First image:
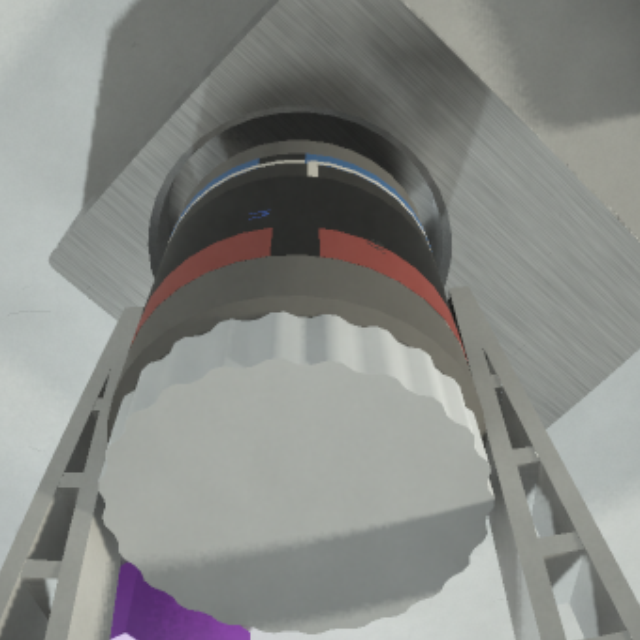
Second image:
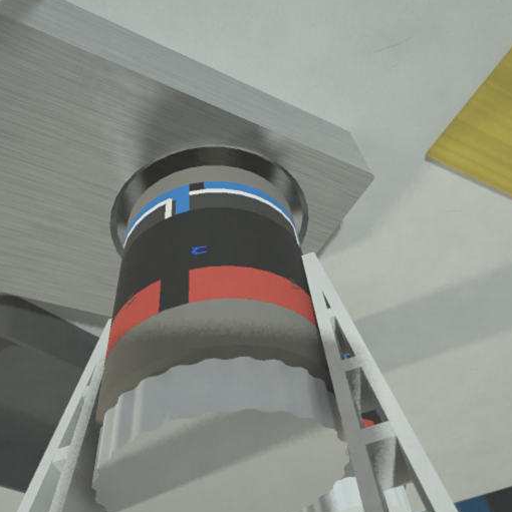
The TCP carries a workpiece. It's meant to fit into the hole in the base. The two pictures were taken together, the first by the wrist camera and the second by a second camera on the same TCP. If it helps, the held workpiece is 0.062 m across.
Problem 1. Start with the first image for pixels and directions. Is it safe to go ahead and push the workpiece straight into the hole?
Yes. It's lined up and straight, so slide it straight in.
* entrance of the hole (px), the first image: (299, 254)
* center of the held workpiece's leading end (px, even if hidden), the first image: (299, 258)
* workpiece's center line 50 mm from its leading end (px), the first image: (297, 376)
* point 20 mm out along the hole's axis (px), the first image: (298, 293)
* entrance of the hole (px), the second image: (212, 228)
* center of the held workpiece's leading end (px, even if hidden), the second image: (212, 230)
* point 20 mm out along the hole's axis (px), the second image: (214, 266)
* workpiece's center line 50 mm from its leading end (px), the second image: (218, 341)
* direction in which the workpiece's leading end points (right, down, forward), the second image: [-0.13, -0.56, 0.82]
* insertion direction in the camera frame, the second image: [-0.14, -0.56, 0.81]
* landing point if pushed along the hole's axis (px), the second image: (211, 227)
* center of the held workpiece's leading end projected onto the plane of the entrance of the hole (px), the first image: (299, 255)
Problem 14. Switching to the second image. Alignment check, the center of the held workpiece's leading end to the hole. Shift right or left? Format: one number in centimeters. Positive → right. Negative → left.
0.0
